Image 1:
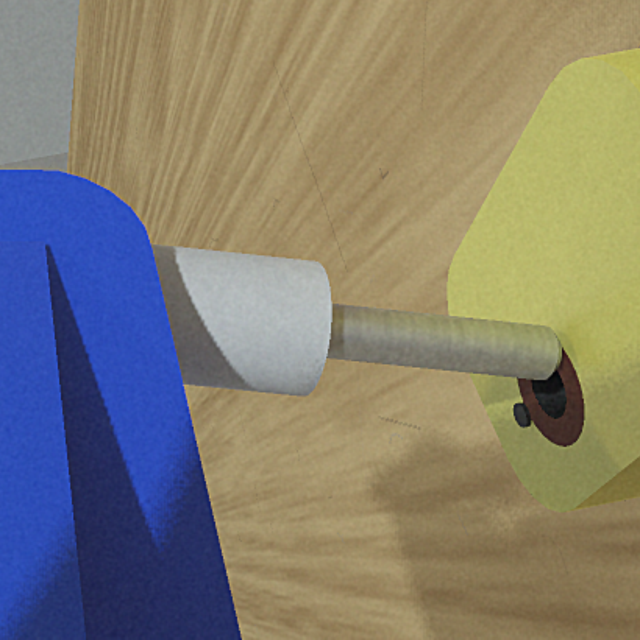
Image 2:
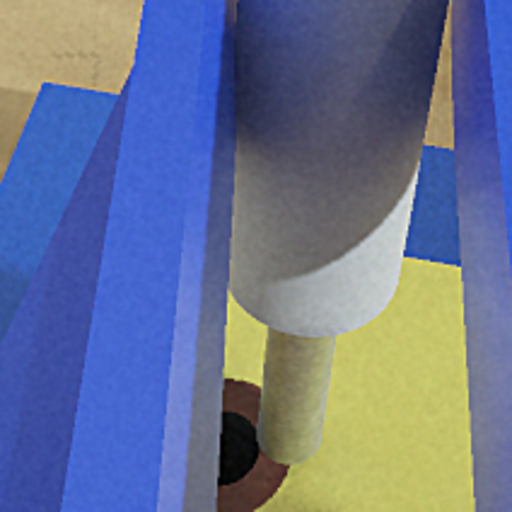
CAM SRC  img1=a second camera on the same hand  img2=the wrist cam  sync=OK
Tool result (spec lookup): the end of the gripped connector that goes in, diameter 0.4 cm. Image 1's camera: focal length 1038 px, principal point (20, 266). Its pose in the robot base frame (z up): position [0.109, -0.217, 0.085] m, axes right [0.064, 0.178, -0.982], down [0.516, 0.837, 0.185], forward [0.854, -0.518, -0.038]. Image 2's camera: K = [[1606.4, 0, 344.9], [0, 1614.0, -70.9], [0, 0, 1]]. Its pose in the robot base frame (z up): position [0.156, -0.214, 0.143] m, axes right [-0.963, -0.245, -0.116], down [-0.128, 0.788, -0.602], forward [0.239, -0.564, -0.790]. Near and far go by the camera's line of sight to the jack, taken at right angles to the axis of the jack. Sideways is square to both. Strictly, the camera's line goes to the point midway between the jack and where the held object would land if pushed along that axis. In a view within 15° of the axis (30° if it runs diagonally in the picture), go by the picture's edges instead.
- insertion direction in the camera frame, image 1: [0.98, -0.18, 0.04]
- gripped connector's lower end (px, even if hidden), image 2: (288, 440)
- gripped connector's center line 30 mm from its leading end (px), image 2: (329, 111)
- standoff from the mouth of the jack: 0.9 mm
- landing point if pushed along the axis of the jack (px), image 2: (290, 445)
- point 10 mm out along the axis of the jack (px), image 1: (420, 412)
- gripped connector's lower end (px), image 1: (551, 353)
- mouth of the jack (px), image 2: (222, 448)
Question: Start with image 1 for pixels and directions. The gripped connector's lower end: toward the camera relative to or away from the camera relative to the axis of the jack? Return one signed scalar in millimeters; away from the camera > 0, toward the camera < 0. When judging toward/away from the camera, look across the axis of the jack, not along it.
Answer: -3.6
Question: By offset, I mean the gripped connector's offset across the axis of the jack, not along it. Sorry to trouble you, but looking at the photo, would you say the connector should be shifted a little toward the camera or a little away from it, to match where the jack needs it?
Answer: away
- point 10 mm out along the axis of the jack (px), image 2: (192, 387)
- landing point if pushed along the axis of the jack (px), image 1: (563, 351)
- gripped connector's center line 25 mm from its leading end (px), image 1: (212, 318)
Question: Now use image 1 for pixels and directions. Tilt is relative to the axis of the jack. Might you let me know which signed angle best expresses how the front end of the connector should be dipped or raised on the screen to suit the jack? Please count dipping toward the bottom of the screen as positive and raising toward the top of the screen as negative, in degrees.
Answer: -16.3°
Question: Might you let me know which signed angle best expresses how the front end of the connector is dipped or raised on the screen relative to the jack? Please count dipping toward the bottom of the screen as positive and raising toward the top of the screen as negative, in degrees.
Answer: +16.3°
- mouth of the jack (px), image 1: (548, 387)
